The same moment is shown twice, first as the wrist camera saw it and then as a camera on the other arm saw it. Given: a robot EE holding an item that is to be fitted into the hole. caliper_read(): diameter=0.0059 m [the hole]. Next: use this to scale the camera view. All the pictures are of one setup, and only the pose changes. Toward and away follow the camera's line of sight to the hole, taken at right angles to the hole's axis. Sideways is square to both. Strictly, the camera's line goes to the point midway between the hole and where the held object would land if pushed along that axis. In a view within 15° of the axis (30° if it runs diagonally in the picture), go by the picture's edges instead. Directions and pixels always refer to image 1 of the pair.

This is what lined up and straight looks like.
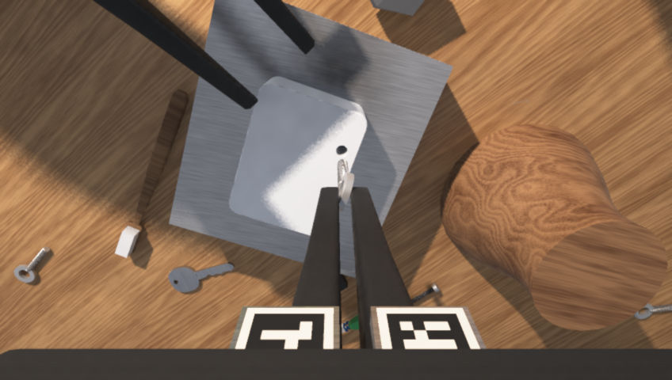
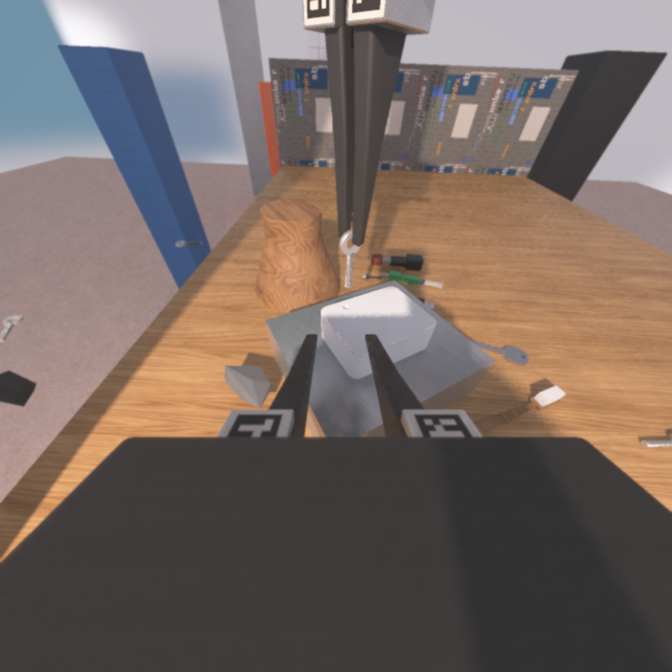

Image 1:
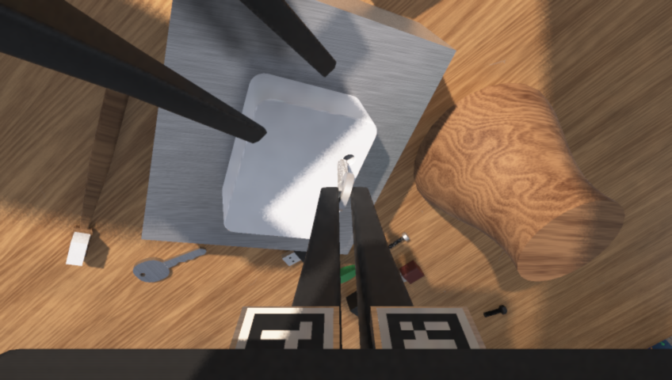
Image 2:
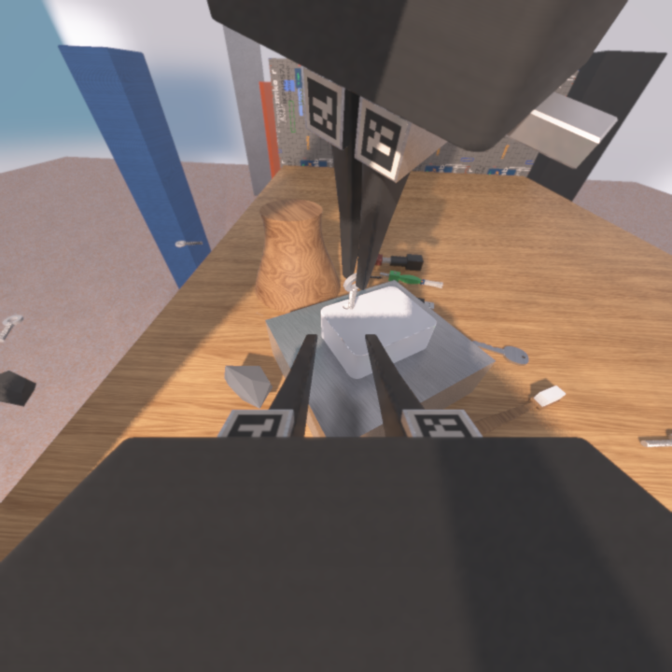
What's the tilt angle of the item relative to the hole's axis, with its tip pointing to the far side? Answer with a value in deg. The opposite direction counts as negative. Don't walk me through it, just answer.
20.5
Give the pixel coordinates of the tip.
(342, 163)
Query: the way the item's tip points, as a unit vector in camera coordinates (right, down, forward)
[0.00, -0.40, 0.92]

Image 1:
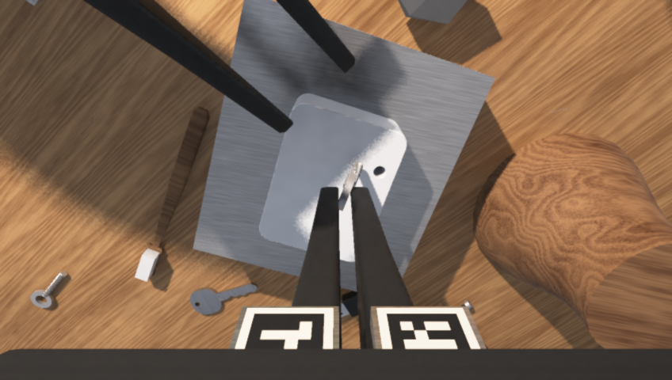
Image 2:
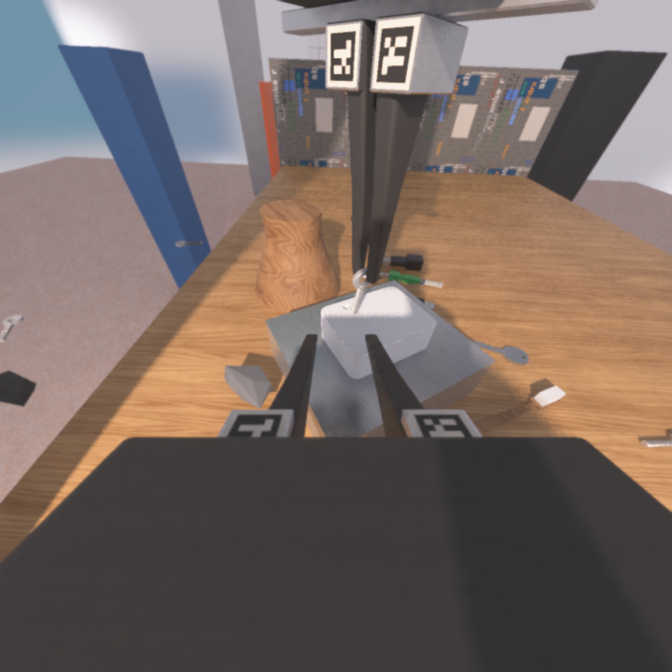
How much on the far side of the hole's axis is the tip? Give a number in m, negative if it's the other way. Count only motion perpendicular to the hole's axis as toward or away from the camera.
-0.0067
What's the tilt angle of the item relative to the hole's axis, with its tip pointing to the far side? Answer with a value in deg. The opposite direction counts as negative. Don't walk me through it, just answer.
4.5
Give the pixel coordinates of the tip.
(357, 166)
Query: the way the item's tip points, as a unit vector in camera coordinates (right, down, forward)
[0.18, -0.36, 0.92]

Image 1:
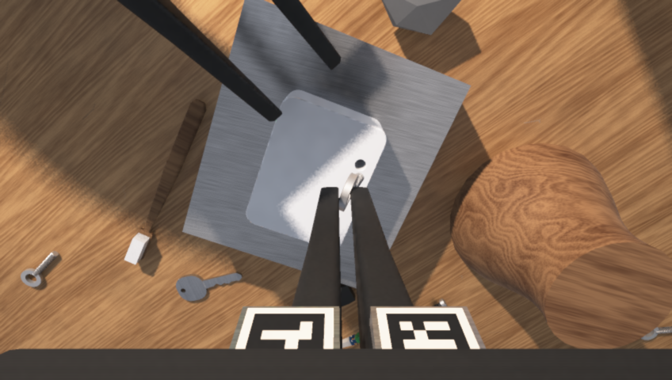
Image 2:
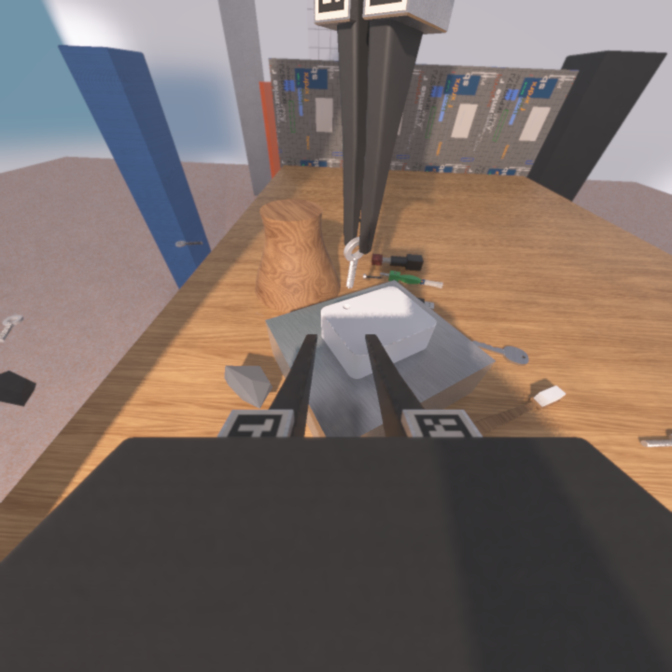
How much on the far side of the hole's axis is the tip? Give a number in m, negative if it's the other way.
-0.0007
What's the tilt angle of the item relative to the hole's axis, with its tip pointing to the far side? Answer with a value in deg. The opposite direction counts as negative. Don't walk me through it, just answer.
11.4
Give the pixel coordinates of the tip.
(359, 177)
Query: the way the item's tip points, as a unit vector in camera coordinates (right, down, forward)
[0.19, -0.20, 0.96]
